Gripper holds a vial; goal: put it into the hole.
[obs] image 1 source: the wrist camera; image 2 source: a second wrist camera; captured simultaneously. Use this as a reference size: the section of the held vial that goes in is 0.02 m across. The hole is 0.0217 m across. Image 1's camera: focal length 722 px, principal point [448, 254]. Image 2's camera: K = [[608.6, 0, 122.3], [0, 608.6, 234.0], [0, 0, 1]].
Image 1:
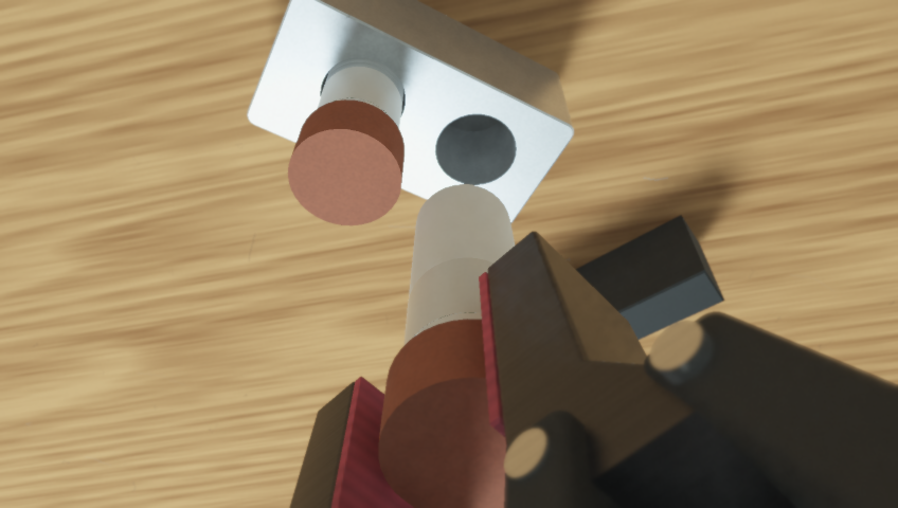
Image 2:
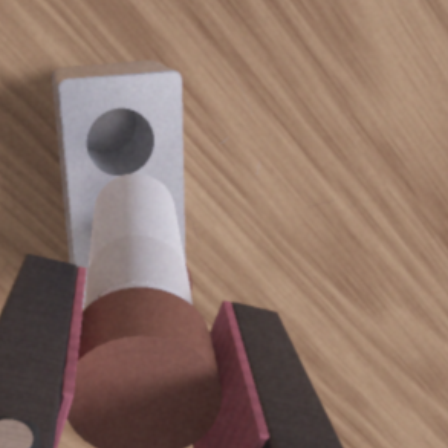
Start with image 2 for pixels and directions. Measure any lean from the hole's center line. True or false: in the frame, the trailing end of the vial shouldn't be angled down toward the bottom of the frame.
True
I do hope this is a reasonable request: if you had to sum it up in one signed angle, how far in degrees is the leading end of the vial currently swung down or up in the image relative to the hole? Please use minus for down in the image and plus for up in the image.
+5°
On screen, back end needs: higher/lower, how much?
Higher, 5°
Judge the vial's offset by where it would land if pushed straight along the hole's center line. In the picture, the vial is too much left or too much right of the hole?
Too much left
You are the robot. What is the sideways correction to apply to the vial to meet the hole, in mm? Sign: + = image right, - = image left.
+4.0 mm
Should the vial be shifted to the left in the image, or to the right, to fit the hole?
It should be shifted to the right.
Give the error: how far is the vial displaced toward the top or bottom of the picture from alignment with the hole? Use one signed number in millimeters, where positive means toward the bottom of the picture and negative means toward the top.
+6.9 mm
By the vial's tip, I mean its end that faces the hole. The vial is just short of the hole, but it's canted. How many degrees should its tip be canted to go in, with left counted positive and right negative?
+10°
